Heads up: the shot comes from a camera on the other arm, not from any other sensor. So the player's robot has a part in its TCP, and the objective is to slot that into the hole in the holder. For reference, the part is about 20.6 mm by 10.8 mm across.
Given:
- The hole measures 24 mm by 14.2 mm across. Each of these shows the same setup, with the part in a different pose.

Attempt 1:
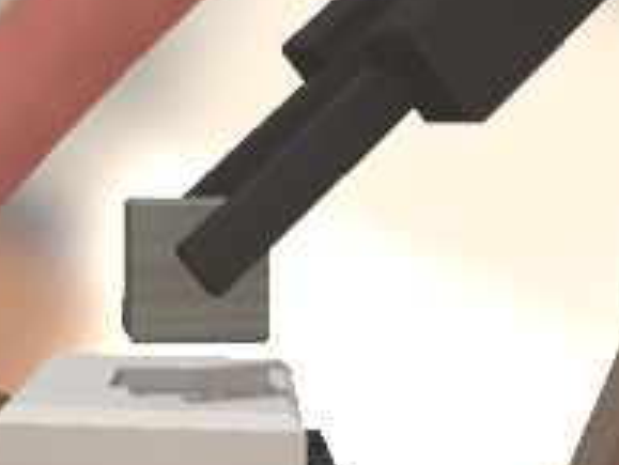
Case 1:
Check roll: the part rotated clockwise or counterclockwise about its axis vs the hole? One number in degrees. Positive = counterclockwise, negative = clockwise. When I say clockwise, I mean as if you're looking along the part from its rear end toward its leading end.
13

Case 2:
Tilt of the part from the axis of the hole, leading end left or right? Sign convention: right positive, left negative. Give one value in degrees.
0

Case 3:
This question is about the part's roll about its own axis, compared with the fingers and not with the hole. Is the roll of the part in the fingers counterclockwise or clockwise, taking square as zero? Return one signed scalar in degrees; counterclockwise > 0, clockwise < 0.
-11

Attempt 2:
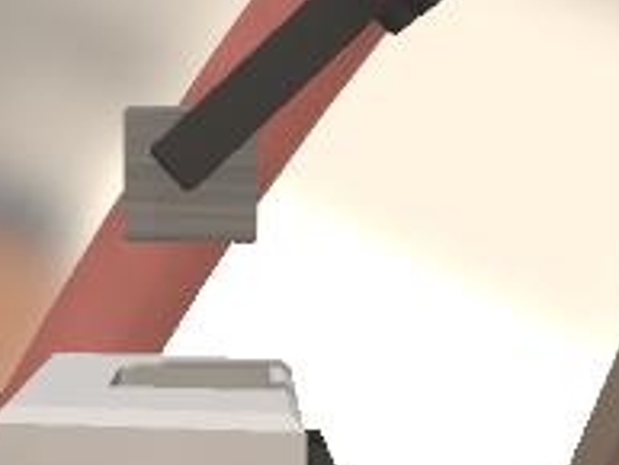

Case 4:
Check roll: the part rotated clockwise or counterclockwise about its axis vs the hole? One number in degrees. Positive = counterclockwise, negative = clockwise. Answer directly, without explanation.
0

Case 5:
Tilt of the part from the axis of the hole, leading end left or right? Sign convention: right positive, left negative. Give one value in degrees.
0

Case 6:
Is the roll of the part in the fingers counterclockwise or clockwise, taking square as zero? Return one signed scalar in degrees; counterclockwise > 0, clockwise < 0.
0

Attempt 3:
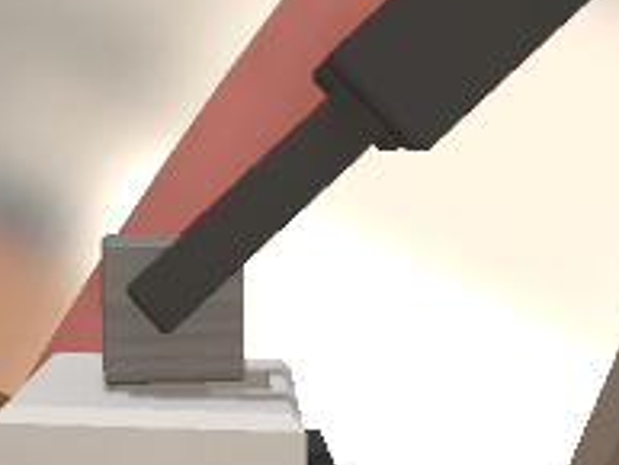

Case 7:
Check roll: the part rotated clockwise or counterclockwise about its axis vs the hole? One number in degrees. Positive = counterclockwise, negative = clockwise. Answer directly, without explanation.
10

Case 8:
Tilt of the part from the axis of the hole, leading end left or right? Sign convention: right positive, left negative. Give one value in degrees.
1

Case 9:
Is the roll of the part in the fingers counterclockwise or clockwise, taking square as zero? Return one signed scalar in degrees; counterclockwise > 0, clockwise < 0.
10

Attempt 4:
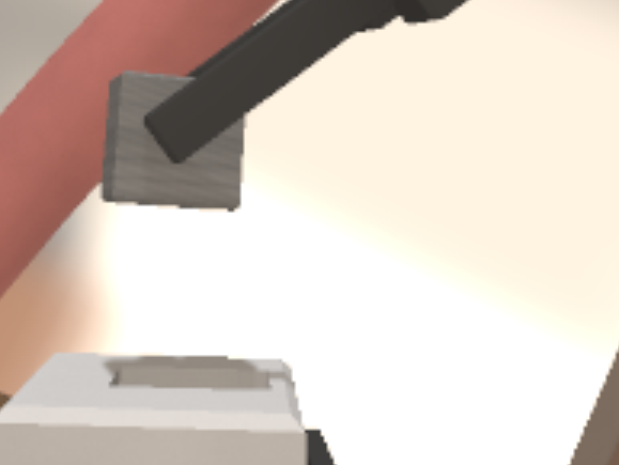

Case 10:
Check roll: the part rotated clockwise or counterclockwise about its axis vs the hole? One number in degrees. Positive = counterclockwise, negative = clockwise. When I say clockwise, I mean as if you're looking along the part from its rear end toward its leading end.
18

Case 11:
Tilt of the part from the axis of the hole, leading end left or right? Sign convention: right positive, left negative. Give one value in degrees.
-4

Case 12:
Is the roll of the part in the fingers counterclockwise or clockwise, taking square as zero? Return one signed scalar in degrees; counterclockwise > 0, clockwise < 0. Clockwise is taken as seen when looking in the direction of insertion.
7

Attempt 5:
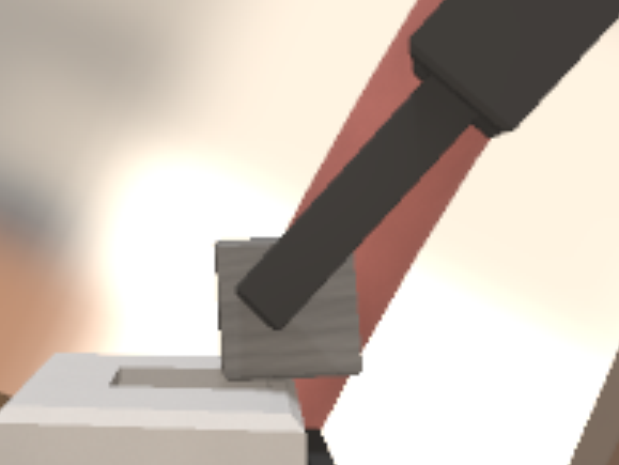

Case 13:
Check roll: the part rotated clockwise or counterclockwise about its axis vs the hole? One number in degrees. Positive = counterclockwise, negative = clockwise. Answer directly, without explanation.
4

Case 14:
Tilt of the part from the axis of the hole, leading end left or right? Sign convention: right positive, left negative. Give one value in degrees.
4

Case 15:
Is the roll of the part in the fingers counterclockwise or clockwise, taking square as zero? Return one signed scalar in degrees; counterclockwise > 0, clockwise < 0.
14

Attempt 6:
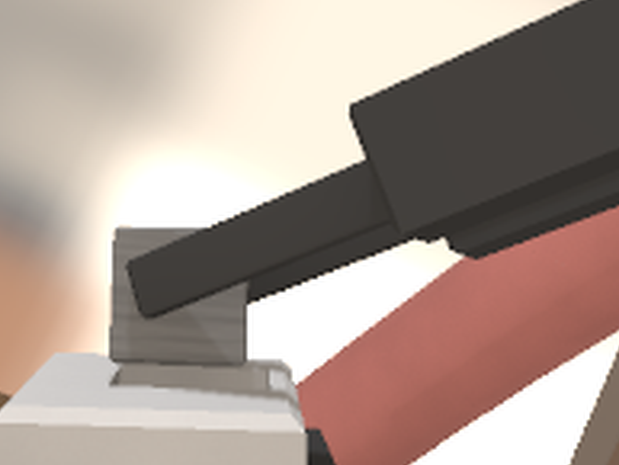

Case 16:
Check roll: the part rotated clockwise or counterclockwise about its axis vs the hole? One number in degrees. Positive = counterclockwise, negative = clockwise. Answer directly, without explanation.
-2

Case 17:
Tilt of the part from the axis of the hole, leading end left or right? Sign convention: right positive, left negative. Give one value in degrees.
-1

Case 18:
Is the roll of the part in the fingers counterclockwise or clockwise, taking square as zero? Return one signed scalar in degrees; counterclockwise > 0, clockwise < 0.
21

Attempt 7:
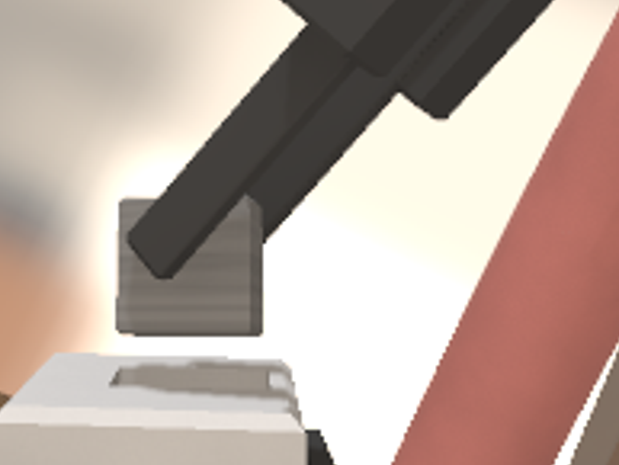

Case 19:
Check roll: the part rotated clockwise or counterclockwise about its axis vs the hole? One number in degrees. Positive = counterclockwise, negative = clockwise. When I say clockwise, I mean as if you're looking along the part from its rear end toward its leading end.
-11

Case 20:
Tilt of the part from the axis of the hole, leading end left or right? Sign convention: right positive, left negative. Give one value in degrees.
0

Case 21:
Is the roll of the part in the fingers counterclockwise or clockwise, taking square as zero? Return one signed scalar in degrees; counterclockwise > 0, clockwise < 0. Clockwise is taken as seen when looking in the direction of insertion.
15

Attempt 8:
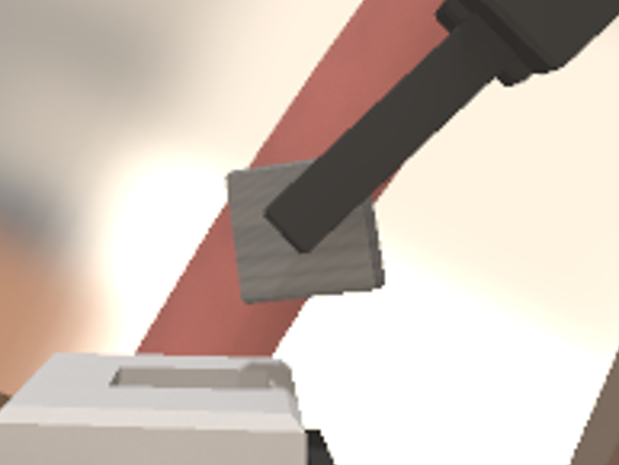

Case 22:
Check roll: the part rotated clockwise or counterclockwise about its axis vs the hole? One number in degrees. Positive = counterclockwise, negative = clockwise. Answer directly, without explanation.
-15

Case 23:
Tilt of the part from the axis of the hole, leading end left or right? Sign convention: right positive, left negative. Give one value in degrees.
8

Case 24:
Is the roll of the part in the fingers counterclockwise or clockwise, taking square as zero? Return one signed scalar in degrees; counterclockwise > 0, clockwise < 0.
-10
